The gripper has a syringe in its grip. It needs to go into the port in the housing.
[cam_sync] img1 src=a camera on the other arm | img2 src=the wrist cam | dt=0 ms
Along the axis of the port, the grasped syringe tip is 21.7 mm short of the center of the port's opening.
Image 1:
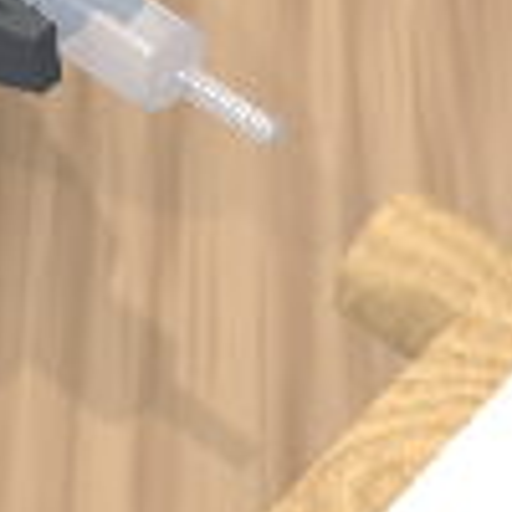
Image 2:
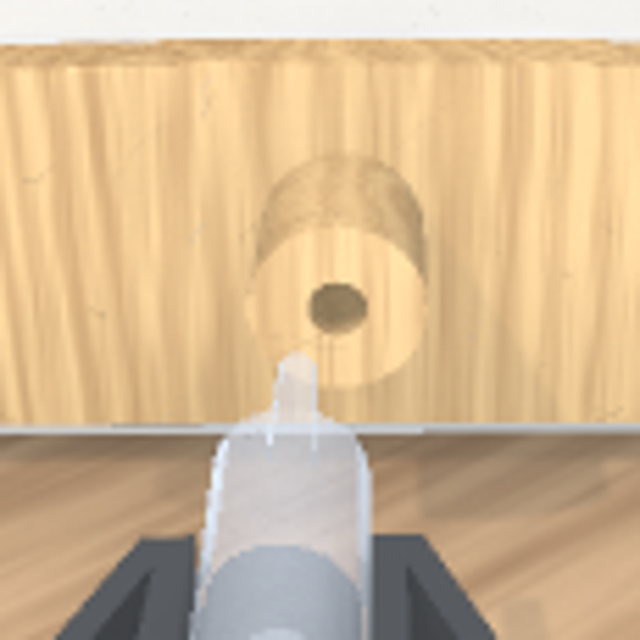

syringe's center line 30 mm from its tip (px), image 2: [286, 546]
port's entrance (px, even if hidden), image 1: [381, 250]
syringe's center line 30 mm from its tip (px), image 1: [115, 32]

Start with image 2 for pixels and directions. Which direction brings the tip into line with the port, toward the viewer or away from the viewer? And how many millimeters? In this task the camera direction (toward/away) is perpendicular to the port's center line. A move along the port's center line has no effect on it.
away, 3.9 mm

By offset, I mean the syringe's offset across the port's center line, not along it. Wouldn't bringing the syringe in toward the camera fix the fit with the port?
No
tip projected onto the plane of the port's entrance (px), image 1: [396, 217]
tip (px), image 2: [298, 370]
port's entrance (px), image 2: [337, 309]

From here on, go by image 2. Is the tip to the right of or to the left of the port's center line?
left

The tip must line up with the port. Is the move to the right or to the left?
right
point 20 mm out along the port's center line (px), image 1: [269, 174]
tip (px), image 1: [274, 135]

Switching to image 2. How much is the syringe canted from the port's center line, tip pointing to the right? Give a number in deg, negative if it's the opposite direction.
-1
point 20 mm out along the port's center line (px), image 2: [331, 398]
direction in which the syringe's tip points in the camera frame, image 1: [0.77, 0.50, -0.40]
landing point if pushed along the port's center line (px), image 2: [307, 275]

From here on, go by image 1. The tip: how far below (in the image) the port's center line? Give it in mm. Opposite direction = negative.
-4.8
